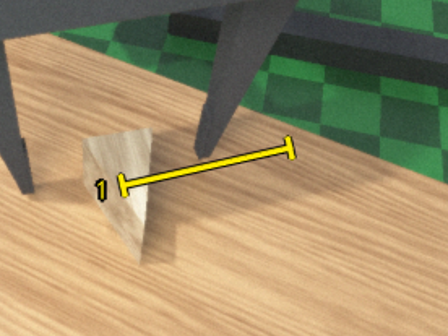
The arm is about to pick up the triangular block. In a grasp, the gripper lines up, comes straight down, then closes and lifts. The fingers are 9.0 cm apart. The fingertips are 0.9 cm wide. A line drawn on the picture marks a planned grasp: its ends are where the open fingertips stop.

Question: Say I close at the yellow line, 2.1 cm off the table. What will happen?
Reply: A finger hits the triangular block on the way in.
